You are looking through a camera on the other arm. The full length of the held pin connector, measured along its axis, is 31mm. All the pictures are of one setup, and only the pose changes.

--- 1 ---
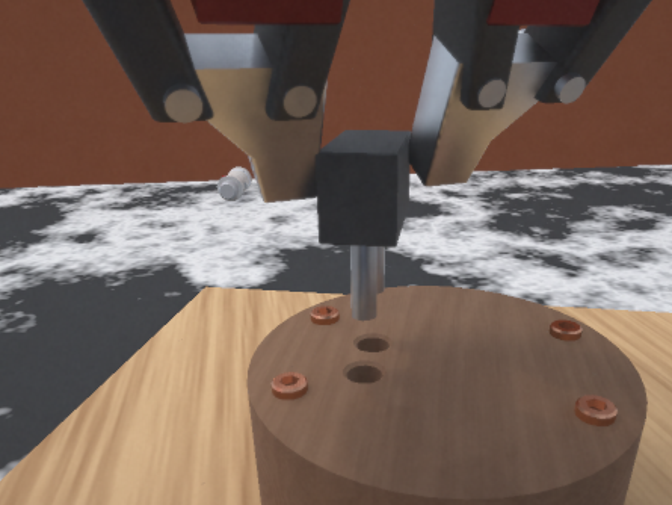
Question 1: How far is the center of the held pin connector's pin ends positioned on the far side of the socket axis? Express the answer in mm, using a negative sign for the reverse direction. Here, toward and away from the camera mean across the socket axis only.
0.3

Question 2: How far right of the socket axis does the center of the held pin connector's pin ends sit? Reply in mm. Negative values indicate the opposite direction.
0.1

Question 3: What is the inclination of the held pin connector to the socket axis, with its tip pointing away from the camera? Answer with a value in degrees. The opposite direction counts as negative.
1

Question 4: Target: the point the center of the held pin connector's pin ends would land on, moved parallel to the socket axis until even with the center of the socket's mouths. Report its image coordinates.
(369, 355)

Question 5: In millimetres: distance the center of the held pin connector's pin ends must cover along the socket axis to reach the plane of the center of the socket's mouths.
12.2 mm

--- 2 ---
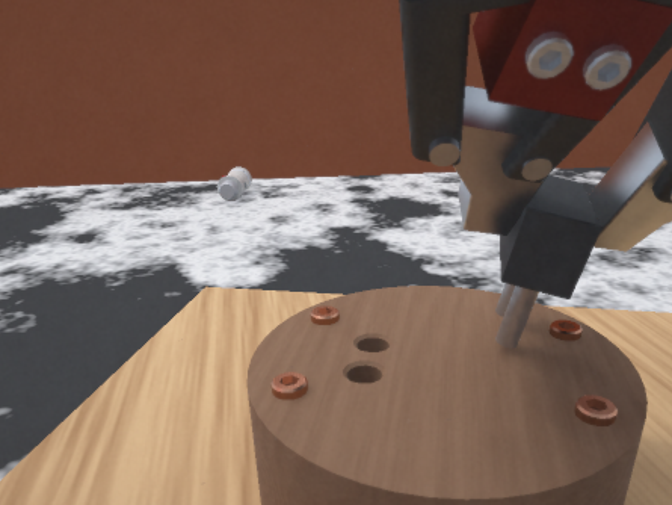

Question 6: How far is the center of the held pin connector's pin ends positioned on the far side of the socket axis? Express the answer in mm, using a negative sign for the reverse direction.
12.9

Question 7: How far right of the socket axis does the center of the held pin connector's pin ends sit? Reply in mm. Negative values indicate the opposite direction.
28.5

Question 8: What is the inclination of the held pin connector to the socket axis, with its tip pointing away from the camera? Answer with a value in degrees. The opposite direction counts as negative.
5

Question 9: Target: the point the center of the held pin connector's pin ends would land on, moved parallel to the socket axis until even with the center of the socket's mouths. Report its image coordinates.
(504, 335)

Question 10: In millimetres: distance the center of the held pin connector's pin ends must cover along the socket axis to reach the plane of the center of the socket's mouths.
2.3 mm

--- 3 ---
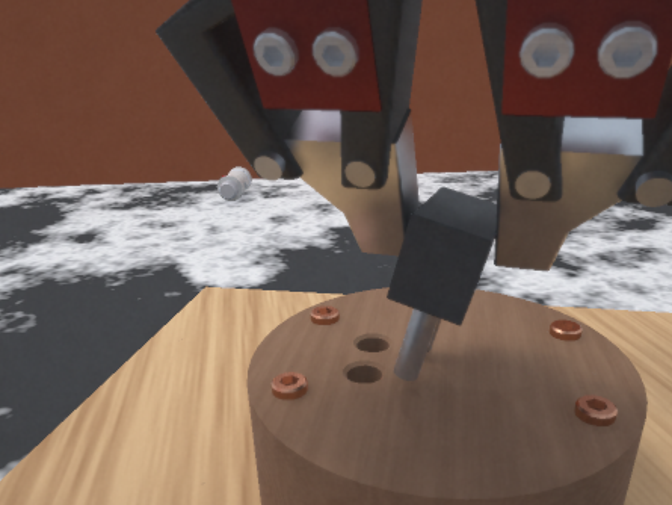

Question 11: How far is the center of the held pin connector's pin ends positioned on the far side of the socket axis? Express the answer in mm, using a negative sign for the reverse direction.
-5.3

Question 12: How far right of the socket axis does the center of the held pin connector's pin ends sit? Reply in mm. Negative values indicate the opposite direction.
8.9

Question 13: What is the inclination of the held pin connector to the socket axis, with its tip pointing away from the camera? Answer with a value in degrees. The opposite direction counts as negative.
1

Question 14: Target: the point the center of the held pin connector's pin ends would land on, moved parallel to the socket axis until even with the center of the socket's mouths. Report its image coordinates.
(412, 370)

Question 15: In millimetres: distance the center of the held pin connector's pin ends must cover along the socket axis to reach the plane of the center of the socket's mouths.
2.6 mm

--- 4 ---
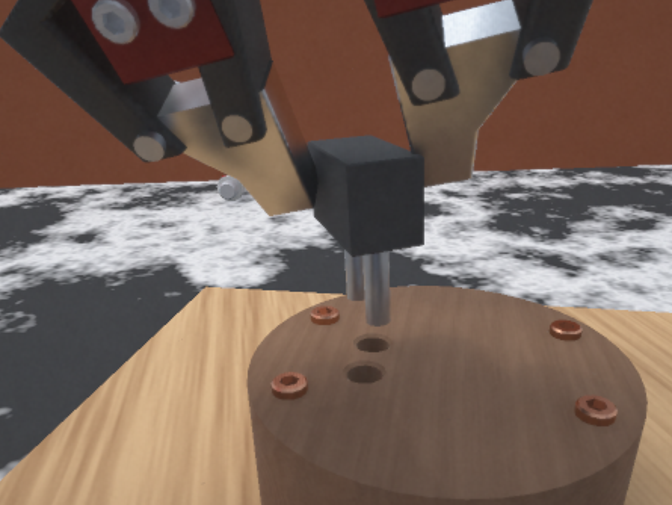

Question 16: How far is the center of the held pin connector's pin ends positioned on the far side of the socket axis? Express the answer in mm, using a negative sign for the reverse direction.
0.0

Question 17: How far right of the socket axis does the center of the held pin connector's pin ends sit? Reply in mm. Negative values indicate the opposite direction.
-0.1

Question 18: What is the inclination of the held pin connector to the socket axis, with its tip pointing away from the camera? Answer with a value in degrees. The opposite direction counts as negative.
1

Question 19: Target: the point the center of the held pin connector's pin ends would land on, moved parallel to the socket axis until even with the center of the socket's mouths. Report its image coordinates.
(368, 356)

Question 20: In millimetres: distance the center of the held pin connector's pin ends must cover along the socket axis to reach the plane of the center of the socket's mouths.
11.1 mm

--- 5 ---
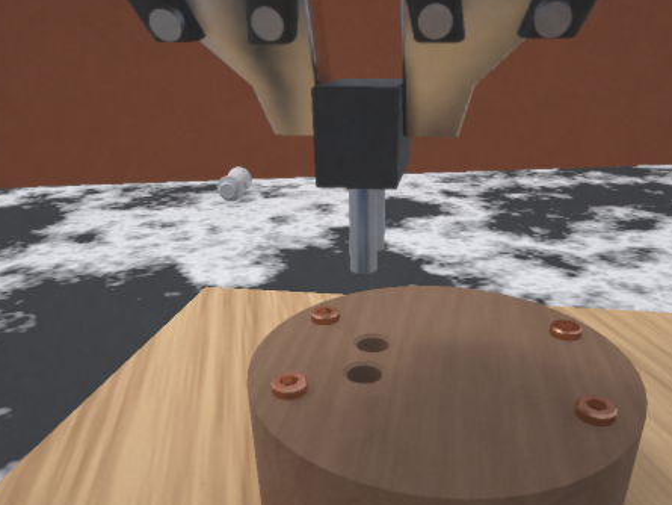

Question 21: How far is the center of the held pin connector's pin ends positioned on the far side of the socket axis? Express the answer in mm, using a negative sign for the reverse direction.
0.0

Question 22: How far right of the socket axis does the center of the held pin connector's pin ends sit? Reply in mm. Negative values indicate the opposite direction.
0.0

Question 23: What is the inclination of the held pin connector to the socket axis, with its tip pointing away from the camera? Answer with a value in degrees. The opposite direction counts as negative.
0

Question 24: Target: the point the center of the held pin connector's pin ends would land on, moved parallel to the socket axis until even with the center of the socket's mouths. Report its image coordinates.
(368, 356)

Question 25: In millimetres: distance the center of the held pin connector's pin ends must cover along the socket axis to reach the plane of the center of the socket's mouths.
21.6 mm

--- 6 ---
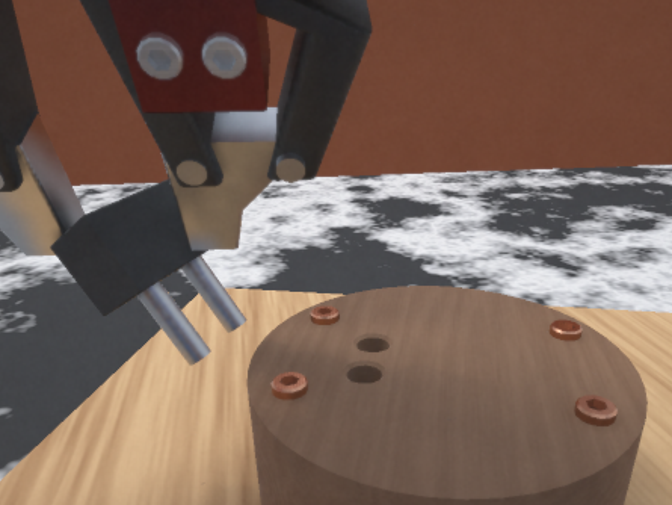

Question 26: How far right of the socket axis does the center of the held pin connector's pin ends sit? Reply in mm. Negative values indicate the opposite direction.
-29.6

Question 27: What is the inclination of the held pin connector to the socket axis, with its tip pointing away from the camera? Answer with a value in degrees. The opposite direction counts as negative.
-15

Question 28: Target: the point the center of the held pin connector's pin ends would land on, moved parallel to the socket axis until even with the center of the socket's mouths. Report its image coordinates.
(223, 365)

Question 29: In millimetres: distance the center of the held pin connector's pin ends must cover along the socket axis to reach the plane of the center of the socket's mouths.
5.5 mm

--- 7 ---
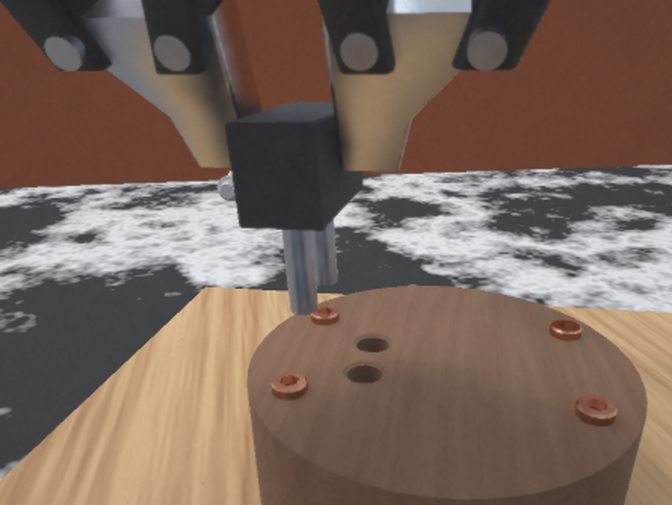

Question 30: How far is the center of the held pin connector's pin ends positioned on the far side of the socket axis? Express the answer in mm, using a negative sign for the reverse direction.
-8.5

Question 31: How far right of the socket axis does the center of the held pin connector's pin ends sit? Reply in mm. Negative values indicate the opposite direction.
-9.9

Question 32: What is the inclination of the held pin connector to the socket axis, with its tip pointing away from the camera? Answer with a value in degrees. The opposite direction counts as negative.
1

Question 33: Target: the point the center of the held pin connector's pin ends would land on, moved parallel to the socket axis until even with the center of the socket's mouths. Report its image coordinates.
(319, 380)

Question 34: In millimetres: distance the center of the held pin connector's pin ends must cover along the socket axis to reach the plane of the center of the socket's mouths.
18.1 mm

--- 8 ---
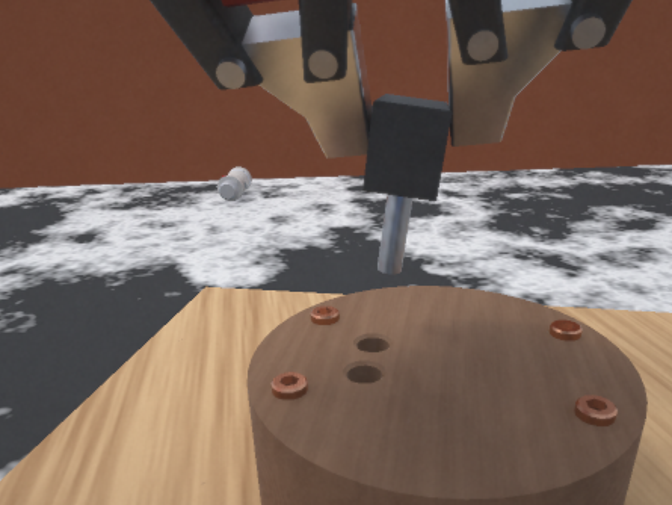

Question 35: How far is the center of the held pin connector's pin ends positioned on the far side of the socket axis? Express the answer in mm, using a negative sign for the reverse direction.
8.2

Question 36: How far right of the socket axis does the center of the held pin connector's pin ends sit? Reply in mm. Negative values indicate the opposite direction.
4.5

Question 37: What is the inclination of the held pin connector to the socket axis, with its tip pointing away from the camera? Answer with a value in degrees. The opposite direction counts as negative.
-1

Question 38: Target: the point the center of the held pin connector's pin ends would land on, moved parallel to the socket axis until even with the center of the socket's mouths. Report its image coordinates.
(390, 337)

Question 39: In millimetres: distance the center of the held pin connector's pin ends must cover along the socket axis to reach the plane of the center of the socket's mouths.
18.1 mm
